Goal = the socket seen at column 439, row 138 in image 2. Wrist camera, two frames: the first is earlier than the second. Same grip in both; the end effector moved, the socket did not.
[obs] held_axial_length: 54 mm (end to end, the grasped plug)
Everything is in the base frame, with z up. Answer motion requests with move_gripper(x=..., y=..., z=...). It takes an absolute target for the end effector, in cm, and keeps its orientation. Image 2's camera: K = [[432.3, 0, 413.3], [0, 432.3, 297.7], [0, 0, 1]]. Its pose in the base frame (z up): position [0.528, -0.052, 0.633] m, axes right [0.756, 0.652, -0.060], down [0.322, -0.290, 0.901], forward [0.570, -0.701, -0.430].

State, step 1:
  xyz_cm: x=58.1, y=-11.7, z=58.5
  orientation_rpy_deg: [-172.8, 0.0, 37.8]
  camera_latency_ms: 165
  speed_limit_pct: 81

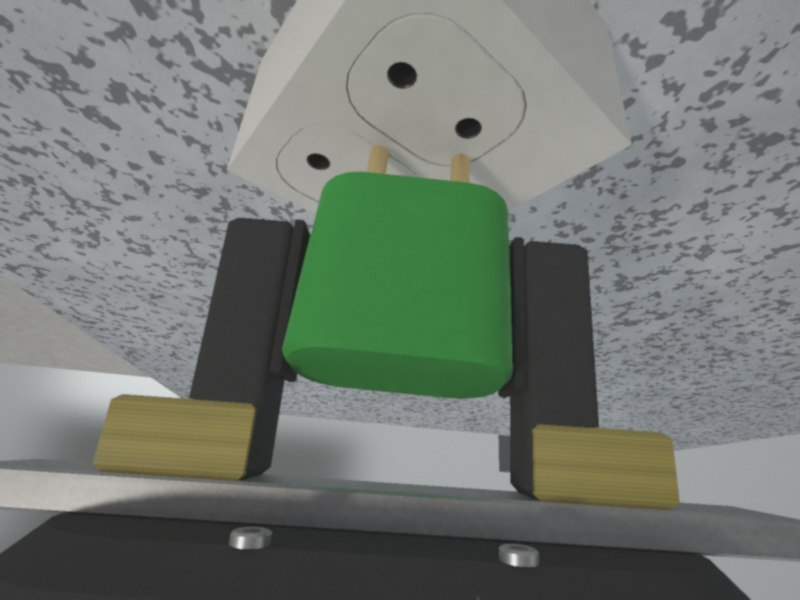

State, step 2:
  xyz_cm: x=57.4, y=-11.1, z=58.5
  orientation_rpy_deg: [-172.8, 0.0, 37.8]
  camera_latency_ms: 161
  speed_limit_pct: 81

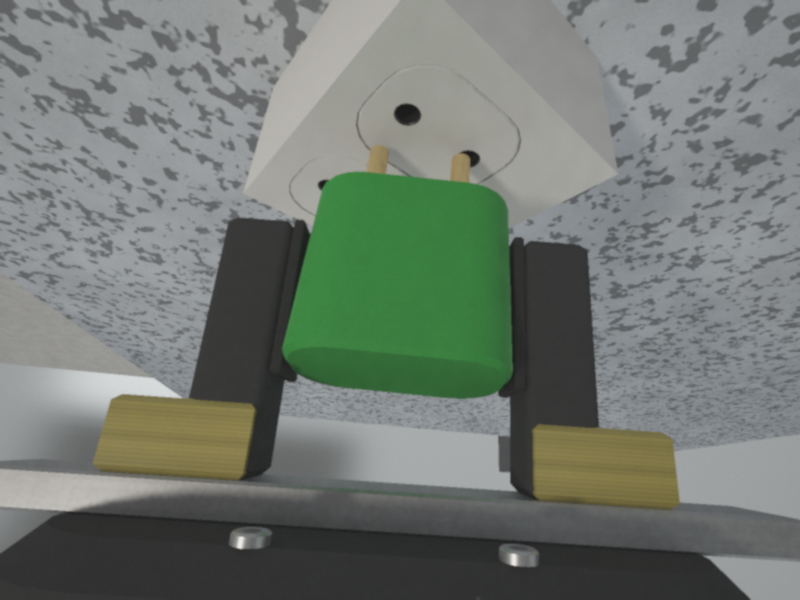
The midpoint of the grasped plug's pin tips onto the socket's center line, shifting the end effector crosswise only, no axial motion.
move_gripper(x=57.5, y=-10.6, z=58.5)
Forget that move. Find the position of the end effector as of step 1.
x=58.1, y=-11.7, z=58.5
